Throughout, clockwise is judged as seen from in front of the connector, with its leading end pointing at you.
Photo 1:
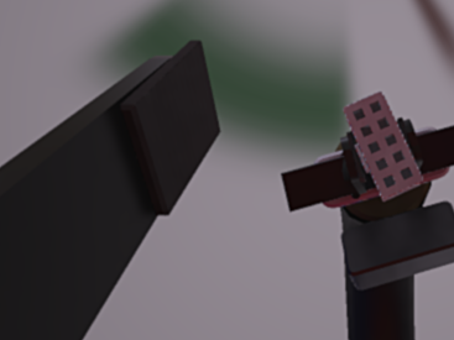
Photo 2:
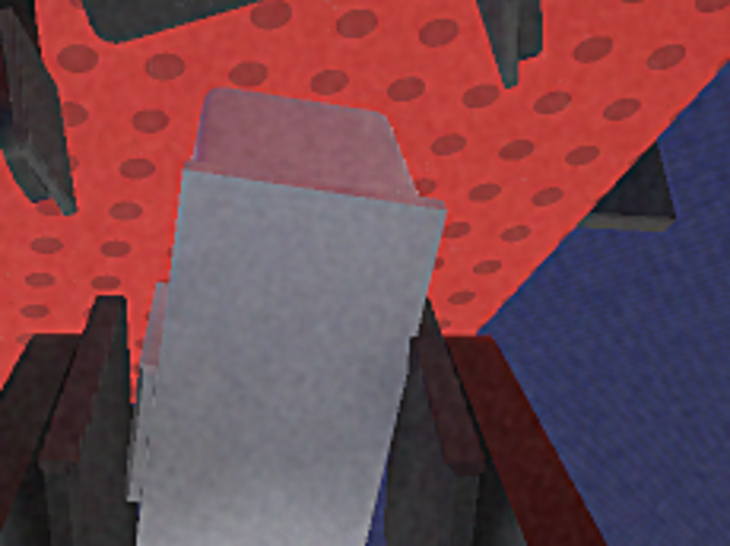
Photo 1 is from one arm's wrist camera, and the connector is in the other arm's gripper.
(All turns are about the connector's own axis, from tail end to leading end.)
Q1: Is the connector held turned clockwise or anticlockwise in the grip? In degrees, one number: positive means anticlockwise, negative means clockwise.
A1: 8.9

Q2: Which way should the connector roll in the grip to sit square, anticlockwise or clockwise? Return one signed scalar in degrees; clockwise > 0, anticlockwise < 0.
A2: 8.9

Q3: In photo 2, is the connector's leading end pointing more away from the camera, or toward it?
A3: Away
